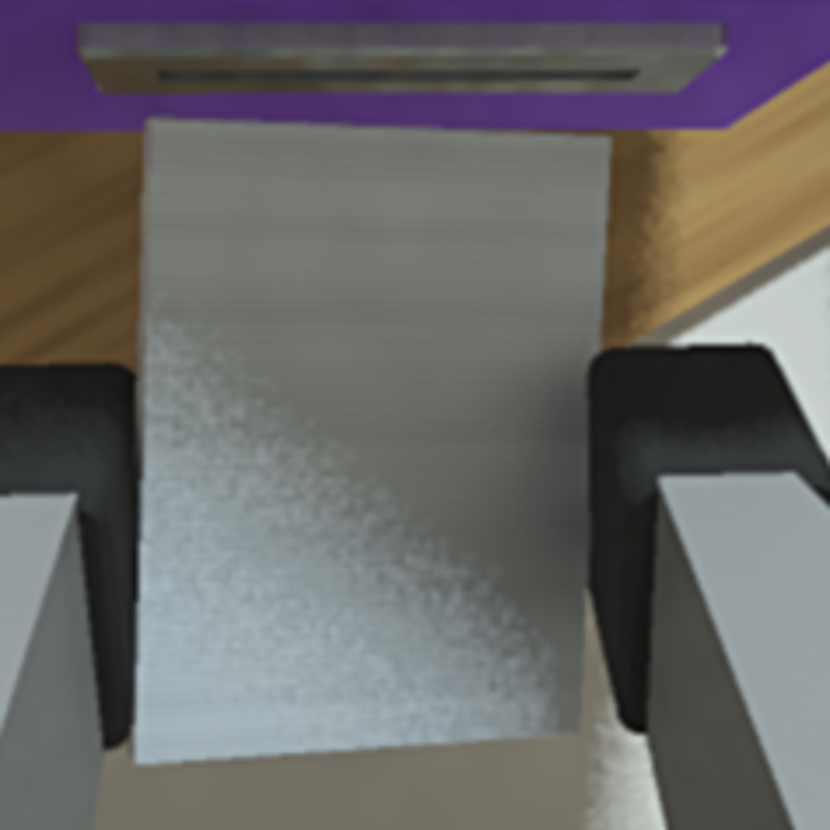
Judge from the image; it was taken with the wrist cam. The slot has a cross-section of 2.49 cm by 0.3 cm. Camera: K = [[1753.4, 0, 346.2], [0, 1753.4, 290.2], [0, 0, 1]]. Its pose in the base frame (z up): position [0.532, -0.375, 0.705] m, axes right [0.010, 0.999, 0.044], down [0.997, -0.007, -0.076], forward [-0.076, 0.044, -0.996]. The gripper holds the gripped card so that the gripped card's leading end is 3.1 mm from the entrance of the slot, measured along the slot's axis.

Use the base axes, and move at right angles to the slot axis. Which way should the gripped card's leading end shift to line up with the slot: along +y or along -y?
+y
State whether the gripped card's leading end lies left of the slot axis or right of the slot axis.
Left
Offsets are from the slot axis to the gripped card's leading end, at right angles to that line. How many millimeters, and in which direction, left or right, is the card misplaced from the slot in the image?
0.7 mm, left
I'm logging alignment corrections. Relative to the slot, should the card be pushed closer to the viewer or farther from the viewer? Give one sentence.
It should be pushed farther from the viewer.
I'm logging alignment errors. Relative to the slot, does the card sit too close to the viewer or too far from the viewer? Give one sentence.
It sits too close to the viewer.
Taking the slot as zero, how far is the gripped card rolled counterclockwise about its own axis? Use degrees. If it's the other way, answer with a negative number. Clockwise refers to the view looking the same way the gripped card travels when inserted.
-15
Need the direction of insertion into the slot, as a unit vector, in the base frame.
[-1.00, 0.00, 0.00]
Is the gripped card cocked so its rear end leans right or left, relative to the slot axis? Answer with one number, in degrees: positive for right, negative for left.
-3
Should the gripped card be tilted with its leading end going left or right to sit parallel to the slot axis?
Left
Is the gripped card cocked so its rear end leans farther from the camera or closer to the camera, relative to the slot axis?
Farther
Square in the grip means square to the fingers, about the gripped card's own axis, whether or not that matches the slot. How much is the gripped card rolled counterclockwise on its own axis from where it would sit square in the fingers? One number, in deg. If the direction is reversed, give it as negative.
-17
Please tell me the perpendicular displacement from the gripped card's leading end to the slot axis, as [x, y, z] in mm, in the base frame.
[0.0, 0.9, -2.8]
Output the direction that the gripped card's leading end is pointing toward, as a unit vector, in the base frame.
[-0.98, 0.04, 0.17]
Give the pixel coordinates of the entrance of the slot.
[398, 76]
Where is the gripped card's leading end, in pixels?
[384, 126]
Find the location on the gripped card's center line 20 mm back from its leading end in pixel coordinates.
[368, 517]
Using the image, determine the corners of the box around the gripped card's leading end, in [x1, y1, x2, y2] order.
[144, 117, 611, 135]
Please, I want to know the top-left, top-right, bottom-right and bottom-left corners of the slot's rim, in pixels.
[156, 70], [641, 69], [629, 81], [160, 81]
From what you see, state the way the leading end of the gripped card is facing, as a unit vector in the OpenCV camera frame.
[0.04, -0.99, -0.09]
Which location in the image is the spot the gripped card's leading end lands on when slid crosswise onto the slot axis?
[399, 135]
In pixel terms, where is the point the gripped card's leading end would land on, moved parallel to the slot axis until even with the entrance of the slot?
[384, 65]
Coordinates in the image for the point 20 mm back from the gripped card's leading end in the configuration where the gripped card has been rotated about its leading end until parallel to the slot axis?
[389, 527]
